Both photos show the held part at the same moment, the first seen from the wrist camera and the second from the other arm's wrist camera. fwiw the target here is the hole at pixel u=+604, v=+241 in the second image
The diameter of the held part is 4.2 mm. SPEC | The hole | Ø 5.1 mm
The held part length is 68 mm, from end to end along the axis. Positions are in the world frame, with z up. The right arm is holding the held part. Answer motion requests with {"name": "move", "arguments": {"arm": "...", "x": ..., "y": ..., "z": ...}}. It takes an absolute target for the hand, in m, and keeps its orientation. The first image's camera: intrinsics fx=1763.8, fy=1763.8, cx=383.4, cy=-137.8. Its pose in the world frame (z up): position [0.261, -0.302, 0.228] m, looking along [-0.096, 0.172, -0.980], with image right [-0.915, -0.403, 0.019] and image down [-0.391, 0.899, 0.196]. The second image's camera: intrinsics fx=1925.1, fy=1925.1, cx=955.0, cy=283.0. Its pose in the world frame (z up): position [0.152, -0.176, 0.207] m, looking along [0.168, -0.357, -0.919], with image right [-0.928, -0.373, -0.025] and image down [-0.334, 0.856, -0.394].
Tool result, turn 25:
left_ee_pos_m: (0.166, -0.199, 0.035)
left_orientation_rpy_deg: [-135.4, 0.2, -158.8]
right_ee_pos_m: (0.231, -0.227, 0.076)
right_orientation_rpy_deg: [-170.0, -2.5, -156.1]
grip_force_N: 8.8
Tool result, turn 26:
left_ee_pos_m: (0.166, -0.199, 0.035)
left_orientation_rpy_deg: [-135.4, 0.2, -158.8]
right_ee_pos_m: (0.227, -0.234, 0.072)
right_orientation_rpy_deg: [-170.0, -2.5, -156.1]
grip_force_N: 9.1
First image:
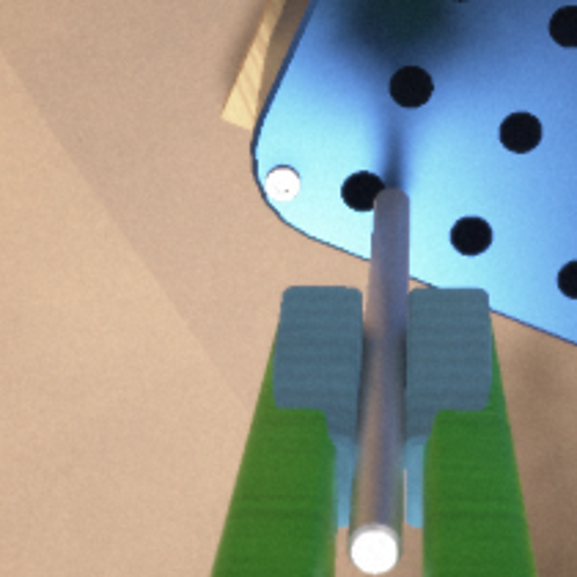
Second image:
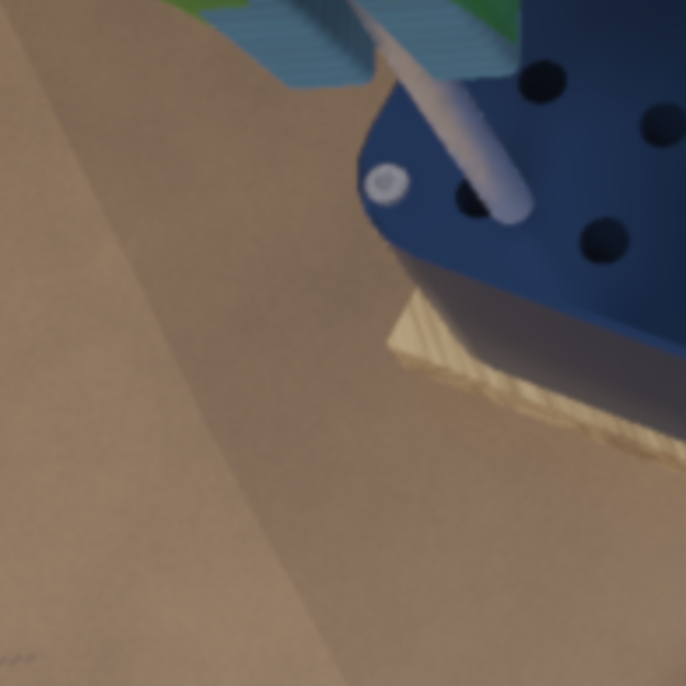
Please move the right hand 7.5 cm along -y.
{"name": "move", "arguments": {"arm": "right", "x": 0.227, "y": -0.309, "z": 0.072}}

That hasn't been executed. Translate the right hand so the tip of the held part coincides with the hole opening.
{"name": "move", "arguments": {"arm": "right", "x": 0.217, "y": -0.234, "z": 0.072}}
